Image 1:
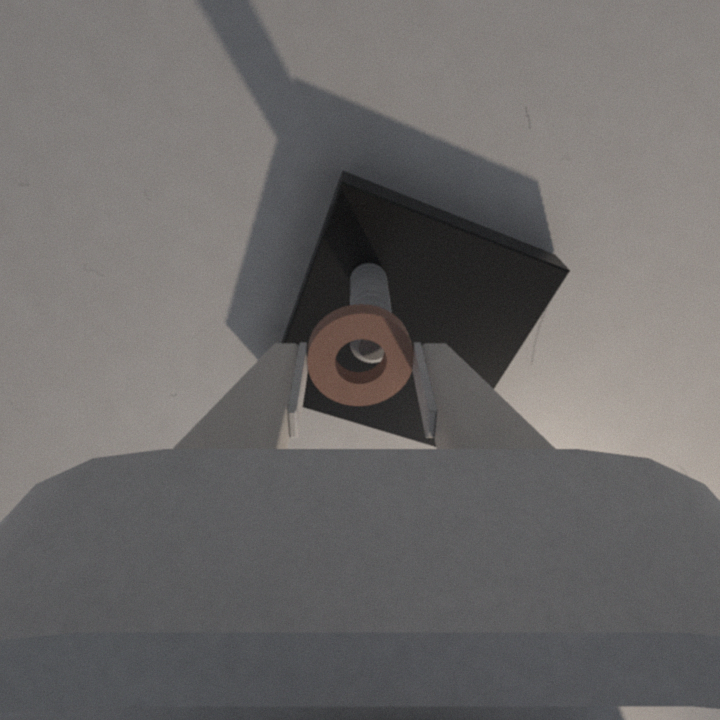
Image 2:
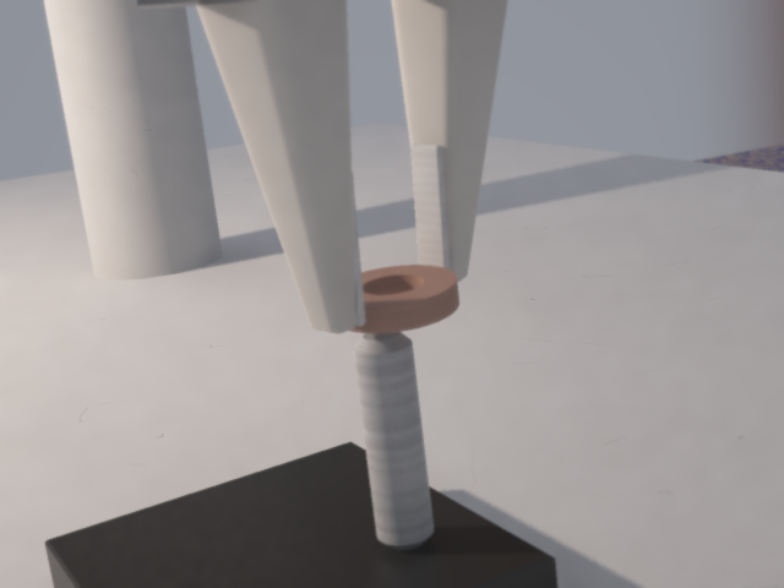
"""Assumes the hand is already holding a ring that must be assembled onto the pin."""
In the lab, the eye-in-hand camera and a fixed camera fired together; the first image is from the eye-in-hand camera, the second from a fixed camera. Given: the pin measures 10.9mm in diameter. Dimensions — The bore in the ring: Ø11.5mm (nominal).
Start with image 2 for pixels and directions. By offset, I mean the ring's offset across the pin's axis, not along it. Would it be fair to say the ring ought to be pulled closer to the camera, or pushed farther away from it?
pulled
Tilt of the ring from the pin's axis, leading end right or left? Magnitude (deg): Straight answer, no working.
0.7 deg right
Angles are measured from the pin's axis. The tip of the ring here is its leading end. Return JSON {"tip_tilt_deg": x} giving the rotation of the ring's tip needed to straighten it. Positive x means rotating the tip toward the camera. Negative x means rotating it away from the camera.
{"tip_tilt_deg": 3.6}
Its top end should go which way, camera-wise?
Away from the camera.
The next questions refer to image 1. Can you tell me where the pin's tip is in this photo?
(373,347)
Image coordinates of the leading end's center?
(359,350)
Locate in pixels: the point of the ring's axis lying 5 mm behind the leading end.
(360,362)
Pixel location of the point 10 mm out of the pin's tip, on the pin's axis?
(374,371)
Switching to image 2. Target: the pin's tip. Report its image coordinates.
(381,334)
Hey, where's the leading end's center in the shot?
(395,310)
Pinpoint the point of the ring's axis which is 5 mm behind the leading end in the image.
(392,285)
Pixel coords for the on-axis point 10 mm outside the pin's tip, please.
(374,281)
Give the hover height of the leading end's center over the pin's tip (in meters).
0.0036
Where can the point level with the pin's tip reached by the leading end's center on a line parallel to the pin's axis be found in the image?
(398,329)
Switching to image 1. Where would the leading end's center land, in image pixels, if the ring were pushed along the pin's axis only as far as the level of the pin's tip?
(359,342)
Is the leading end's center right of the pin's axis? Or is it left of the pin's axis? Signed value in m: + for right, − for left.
-0.0032
